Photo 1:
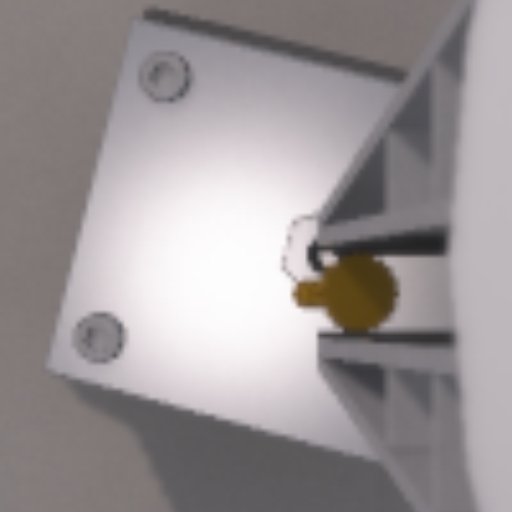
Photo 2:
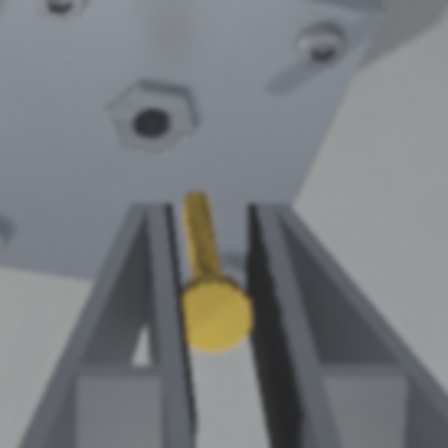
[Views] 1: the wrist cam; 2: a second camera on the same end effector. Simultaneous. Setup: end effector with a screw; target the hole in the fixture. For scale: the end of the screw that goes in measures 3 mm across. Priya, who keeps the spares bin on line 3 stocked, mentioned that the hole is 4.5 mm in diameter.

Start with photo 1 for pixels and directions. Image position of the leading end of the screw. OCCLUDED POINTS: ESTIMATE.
(305, 294)
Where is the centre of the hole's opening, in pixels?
(327, 255)
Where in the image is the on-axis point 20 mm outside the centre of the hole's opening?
(307, 259)
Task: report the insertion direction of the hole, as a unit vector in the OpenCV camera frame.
[0.16, -0.05, 0.99]
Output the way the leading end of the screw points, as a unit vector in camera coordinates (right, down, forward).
[-0.16, 0.00, 0.99]
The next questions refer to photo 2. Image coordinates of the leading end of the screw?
(195, 202)
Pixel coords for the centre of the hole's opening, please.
(152, 123)
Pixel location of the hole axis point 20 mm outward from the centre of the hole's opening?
(168, 258)
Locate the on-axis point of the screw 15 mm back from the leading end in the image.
(206, 273)
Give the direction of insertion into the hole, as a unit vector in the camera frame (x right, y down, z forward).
[-0.05, -0.54, 0.84]
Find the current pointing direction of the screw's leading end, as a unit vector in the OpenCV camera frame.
[0.00, -0.25, 0.97]
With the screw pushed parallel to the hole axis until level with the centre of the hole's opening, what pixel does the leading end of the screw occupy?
(185, 130)
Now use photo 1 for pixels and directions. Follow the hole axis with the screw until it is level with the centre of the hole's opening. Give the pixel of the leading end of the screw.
(316, 290)
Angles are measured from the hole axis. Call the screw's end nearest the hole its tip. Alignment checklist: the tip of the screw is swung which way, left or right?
left
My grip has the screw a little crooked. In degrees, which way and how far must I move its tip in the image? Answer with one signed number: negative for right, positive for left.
-18°
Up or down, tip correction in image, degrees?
Up 3°
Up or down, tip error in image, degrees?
Down 3°
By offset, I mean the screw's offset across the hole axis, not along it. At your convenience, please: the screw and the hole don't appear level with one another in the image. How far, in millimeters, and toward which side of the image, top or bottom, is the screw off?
Toward the bottom, 3.7 mm
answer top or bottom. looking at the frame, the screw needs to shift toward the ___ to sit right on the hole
top
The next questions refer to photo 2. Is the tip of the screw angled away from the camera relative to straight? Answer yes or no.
yes
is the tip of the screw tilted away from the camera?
yes
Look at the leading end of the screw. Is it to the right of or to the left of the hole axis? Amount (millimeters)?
Right, 3.6 mm
